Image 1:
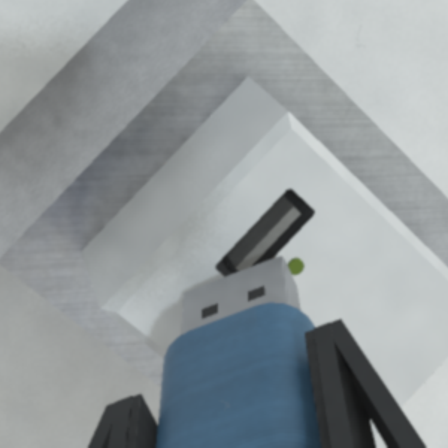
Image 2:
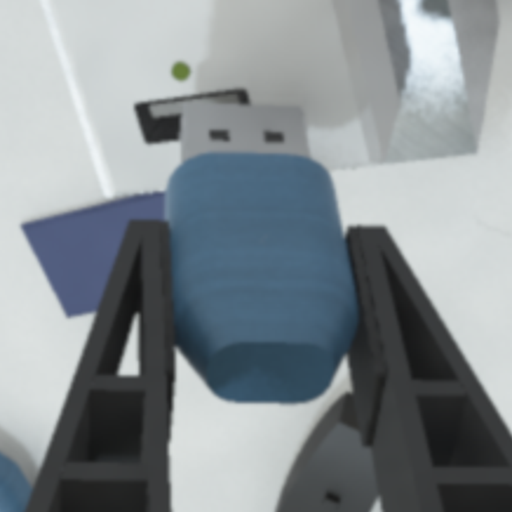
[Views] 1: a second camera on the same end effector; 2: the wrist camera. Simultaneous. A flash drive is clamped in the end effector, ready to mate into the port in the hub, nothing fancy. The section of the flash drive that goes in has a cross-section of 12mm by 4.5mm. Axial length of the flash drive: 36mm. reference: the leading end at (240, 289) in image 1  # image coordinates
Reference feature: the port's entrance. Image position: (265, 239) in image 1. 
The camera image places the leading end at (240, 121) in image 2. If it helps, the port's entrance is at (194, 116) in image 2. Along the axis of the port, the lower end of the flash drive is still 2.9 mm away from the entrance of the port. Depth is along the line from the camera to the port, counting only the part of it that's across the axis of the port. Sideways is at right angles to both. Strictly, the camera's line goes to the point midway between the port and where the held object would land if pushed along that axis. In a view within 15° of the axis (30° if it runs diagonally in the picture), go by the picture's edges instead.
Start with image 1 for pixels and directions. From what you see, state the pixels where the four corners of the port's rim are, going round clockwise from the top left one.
(289, 186), (316, 212), (242, 291), (213, 267)

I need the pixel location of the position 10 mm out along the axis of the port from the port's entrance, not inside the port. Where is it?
(298, 282)

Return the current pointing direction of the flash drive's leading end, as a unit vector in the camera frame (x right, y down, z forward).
[0.02, -0.26, 0.97]

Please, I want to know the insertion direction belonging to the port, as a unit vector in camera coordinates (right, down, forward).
[-0.28, -0.21, 0.94]

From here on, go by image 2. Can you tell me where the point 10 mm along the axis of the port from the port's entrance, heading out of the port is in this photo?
(170, 164)

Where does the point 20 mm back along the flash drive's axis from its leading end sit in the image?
(255, 249)

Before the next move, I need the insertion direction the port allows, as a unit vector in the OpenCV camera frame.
[0.23, -0.51, 0.83]

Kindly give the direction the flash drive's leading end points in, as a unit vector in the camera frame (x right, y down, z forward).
[-0.05, -0.62, 0.79]

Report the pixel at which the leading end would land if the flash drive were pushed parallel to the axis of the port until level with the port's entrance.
(246, 108)

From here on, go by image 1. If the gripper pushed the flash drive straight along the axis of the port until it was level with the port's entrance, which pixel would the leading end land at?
(231, 276)

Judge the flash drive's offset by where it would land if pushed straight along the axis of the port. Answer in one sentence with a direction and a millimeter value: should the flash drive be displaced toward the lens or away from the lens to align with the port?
It should be displaced 1.3 mm toward the lens.

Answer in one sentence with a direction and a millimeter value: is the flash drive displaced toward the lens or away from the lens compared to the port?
It is displaced 1.3 mm away from the lens.

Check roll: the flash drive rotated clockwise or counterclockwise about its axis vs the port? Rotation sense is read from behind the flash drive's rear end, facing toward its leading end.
clockwise

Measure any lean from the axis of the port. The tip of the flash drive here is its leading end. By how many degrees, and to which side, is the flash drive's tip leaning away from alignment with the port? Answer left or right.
16 degrees, right

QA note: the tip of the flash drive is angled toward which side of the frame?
Right

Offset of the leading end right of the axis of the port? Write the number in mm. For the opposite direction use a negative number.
-5.6

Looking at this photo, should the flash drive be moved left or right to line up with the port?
It should be moved right.
